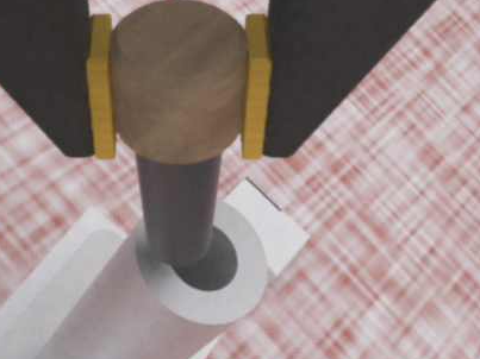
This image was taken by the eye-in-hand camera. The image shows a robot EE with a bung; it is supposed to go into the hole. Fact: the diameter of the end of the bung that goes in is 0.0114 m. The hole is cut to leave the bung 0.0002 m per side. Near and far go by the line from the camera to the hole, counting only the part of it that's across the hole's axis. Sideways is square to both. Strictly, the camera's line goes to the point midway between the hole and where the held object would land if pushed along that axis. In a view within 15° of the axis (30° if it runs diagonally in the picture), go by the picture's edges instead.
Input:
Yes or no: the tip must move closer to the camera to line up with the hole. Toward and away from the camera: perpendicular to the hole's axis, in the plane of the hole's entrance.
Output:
no
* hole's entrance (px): [203, 255]
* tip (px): [178, 240]
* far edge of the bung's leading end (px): [196, 220]
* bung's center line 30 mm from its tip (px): [178, 86]
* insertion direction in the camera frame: [-0.37, 0.47, 0.80]
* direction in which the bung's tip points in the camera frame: [0.00, 0.67, 0.75]
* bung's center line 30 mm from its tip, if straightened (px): [272, 135]
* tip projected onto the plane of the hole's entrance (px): [166, 253]
